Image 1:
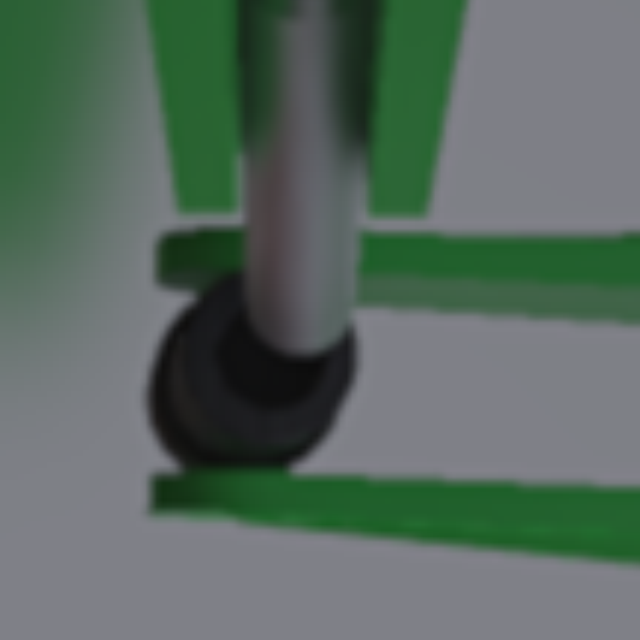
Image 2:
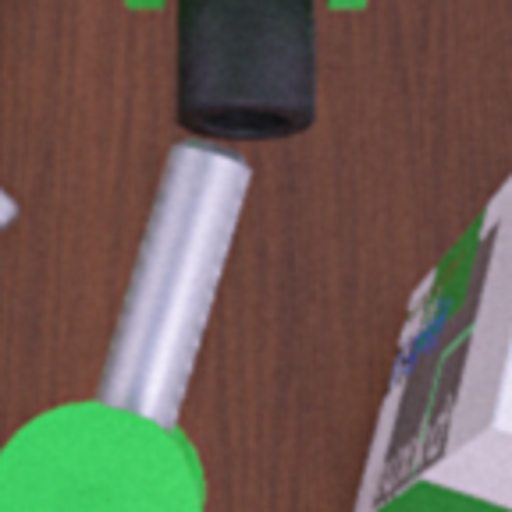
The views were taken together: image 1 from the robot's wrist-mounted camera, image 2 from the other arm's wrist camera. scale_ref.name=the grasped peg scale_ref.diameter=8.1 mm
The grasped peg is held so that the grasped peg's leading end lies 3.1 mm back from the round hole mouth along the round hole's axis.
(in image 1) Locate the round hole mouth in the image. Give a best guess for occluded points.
(270, 353)
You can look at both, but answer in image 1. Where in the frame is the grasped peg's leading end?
(300, 310)
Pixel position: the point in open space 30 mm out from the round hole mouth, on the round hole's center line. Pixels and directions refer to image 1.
(311, 302)
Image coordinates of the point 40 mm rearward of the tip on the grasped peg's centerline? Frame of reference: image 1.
(305, 29)
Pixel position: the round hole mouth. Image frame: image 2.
(245, 123)
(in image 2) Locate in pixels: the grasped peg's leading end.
(214, 148)
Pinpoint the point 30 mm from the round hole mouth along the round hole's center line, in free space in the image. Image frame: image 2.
(245, 423)
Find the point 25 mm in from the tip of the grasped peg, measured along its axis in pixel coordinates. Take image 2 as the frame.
(140, 392)
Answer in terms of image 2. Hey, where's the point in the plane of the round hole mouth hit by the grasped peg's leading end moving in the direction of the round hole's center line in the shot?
(214, 117)
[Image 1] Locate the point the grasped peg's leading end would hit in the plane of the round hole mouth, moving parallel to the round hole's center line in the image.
(296, 315)
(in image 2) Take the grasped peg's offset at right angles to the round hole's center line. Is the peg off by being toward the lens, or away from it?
Toward the lens, 2 mm.
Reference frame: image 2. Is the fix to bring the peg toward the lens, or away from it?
Away from the lens, 2 mm.
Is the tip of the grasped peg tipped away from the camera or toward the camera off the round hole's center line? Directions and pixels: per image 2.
Toward
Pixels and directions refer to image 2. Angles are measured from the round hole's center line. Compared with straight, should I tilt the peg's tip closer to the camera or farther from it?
Farther from the camera.
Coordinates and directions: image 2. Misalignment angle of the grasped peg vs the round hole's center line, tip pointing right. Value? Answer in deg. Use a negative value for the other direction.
16.5
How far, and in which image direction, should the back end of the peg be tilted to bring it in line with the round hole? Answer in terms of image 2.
16.5° to the right
